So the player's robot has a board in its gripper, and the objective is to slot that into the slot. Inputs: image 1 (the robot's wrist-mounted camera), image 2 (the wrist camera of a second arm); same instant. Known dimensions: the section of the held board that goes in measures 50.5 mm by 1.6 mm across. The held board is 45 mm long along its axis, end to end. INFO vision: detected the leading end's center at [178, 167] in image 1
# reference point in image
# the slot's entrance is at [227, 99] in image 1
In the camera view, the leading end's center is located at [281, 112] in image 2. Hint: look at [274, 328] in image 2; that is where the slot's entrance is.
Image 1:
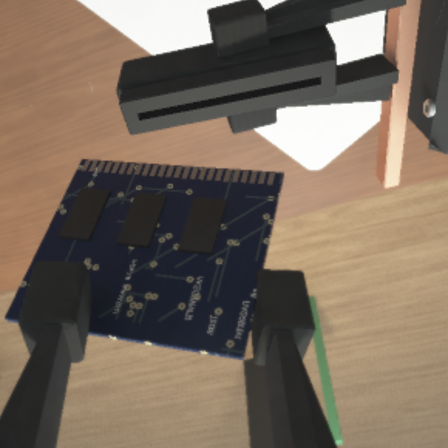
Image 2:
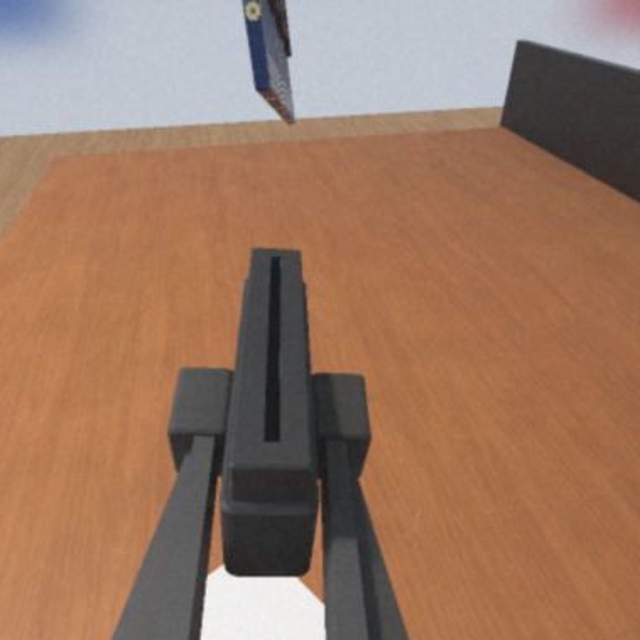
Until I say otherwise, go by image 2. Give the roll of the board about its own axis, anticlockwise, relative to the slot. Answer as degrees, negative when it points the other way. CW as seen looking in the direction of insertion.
-3
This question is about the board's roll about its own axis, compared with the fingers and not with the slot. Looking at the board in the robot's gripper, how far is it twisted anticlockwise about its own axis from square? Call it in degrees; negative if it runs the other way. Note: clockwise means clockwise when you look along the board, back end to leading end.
15
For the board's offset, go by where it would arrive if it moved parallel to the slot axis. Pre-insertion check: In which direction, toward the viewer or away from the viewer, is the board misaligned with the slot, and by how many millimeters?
Away from the viewer, 13 mm
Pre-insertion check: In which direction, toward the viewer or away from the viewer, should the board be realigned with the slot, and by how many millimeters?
Toward the viewer, 13 mm
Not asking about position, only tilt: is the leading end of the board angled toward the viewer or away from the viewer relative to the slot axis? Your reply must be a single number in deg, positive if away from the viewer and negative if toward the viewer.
-18
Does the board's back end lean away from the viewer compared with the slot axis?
yes
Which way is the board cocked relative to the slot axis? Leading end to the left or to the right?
right
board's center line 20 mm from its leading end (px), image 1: [153, 235]
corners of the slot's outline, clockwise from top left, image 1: [137, 113], [320, 76], [321, 84], [139, 120]
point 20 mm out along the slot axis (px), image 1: [231, 137]
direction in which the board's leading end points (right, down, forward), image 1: [0.23, -0.86, 0.45]
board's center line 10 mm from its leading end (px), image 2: [270, 30]
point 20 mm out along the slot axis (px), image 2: [278, 207]
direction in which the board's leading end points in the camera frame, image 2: [0.12, 0.90, 0.42]
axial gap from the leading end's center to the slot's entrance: 29 mm
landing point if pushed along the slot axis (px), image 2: [275, 287]
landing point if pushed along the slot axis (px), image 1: [180, 108]
